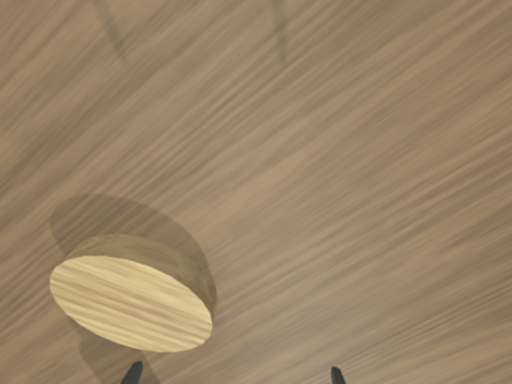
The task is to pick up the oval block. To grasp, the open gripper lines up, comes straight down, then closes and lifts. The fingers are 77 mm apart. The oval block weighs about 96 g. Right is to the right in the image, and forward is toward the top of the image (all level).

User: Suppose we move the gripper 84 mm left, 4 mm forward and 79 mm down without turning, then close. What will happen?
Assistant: A finger catches its edge, and pushes it aside.

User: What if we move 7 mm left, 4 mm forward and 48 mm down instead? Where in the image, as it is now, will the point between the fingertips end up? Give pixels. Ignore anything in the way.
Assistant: (230, 281)

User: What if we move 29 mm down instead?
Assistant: (241, 313)
